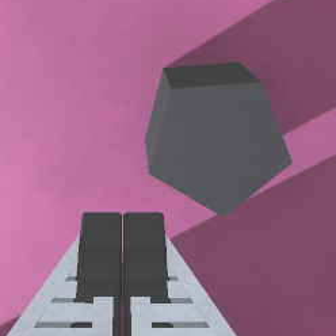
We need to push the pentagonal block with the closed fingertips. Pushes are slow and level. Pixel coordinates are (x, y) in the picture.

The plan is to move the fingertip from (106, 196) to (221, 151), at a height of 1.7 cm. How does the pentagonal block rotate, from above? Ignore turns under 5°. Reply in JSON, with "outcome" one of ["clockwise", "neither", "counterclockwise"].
{"outcome": "counterclockwise"}

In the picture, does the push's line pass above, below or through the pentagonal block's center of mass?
Below it

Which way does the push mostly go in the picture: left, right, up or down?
right
